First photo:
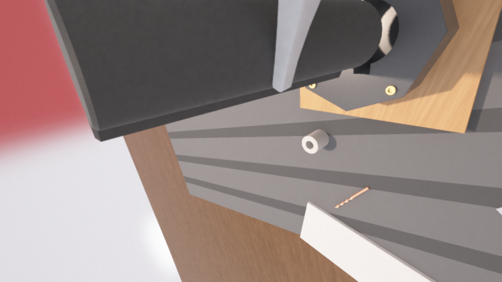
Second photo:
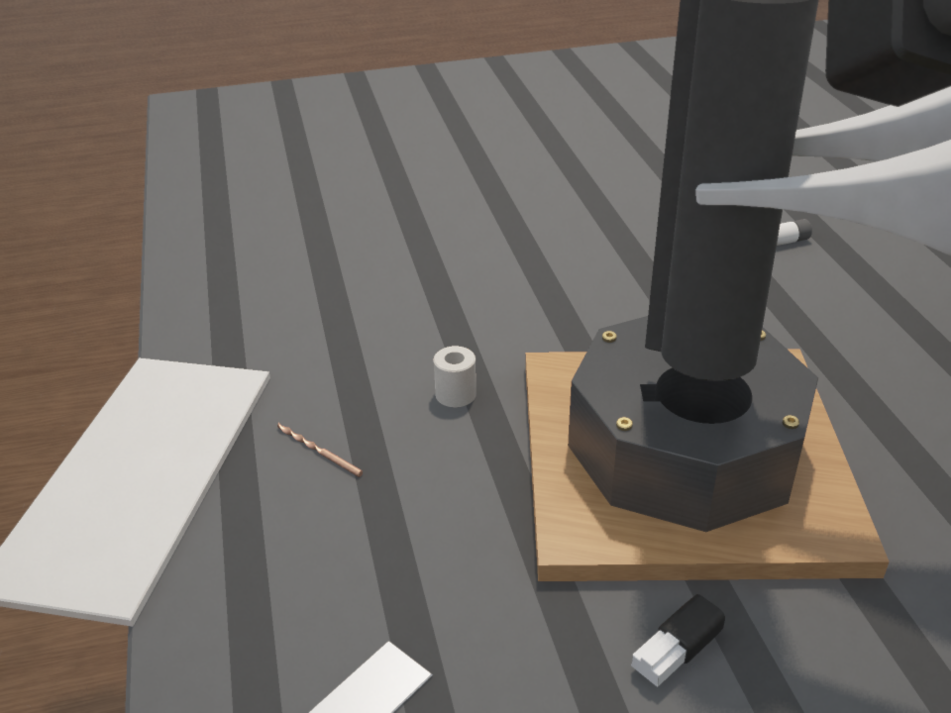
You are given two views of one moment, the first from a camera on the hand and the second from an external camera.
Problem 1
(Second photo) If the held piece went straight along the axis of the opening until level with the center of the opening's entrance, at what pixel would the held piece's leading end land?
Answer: (702, 390)
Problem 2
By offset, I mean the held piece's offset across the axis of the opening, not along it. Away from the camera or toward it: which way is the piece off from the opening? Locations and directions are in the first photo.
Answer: away
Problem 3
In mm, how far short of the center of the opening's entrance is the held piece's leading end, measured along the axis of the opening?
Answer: 16.8 mm
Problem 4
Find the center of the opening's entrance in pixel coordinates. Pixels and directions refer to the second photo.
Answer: (703, 392)
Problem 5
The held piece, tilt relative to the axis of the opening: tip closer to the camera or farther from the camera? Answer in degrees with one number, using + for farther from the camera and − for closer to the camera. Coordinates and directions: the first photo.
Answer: -6
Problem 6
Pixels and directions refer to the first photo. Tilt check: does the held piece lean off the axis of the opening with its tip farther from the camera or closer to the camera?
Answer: Closer
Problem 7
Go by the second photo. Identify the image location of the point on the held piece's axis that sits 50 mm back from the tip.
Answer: (724, 240)
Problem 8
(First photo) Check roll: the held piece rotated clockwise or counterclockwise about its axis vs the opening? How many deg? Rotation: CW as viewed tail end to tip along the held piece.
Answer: Clockwise, 24°
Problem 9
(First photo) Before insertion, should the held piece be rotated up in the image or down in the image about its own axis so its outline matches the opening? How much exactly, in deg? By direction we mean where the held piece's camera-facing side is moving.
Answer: Up, 24°
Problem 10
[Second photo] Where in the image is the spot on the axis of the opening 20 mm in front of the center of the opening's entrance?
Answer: (710, 352)
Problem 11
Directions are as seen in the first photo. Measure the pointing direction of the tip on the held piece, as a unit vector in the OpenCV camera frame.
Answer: [0.78, -0.30, 0.55]
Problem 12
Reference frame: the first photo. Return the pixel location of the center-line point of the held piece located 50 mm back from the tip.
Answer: (292, 42)
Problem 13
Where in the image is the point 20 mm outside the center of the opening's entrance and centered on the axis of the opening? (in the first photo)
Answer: (350, 35)
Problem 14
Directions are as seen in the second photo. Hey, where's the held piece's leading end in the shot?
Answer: (708, 357)
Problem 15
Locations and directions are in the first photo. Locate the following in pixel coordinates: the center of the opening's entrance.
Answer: (364, 33)
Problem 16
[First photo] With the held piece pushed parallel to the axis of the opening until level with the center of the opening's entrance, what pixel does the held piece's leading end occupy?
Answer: (363, 34)
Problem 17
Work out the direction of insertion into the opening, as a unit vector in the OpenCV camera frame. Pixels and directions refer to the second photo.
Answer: [0.02, 0.79, 0.61]
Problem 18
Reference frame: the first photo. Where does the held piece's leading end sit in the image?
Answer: (351, 35)
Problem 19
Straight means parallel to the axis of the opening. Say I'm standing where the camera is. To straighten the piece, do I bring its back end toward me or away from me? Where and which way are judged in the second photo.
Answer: Toward
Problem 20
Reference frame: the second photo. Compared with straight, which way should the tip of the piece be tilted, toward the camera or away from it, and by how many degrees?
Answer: Away from the camera, 6°
